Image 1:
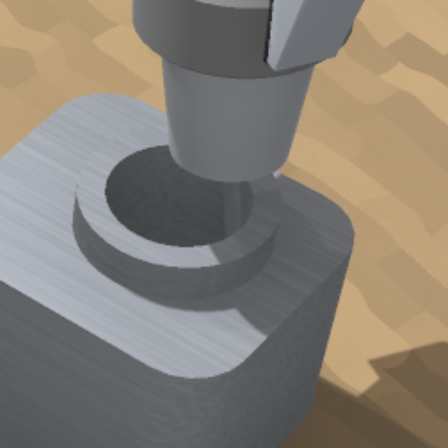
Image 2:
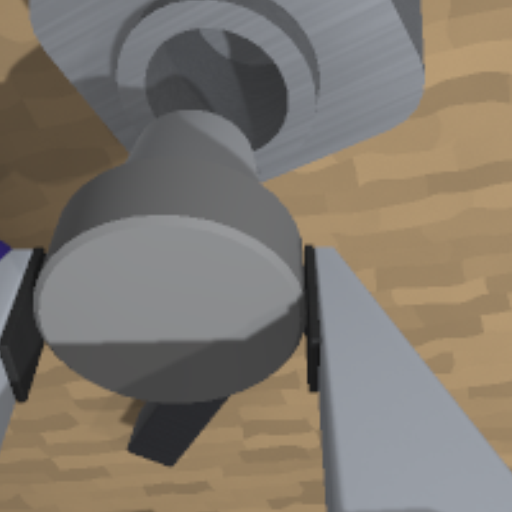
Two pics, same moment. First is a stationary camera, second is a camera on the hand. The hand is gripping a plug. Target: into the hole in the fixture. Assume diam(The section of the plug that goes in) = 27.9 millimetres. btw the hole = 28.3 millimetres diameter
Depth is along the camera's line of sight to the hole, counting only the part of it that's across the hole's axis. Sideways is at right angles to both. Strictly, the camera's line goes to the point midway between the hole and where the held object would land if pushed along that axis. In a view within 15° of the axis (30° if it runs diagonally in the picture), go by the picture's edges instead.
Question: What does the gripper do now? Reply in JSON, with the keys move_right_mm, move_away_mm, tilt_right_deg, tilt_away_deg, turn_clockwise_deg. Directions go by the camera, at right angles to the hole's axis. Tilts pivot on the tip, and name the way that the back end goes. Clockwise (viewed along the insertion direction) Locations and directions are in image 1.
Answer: {"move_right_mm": -7.6, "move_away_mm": -2.1, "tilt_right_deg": 4, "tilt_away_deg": -7, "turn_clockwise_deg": 0}
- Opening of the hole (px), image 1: [179, 194]
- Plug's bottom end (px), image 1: [229, 147]
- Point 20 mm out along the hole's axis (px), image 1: [193, 115]
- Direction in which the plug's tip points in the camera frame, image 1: [0.06, 0.72, 0.69]
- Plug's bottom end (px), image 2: [195, 160]
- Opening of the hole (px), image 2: [216, 96]
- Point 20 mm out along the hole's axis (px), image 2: [194, 151]
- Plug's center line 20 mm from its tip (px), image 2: [186, 226]
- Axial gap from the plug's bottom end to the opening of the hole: 11.9 mm
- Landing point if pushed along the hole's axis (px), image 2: [207, 128]
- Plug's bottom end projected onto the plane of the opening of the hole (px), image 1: [220, 193]
